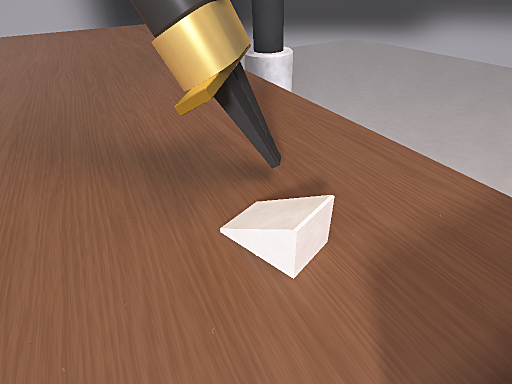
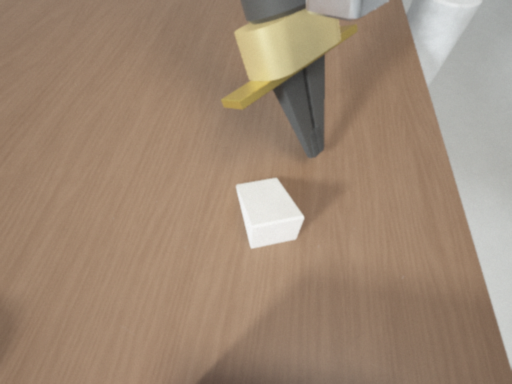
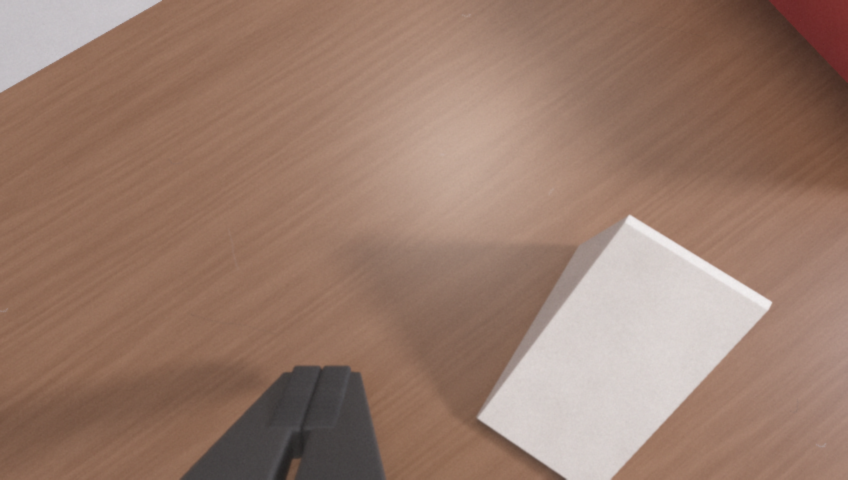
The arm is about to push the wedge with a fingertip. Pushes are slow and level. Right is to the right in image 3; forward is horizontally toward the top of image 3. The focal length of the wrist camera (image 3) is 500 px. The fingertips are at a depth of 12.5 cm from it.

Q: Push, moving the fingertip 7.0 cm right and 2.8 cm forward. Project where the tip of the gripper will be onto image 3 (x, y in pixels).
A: (592, 267)

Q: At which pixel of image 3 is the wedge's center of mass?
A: (614, 338)

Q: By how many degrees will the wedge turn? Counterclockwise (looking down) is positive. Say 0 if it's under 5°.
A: -31

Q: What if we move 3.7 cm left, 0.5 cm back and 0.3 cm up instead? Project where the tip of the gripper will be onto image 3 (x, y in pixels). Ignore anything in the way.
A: (165, 399)
